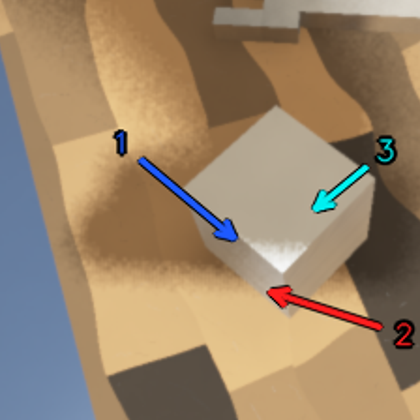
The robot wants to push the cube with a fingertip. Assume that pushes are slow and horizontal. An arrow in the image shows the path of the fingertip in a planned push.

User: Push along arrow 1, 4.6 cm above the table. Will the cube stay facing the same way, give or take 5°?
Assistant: No
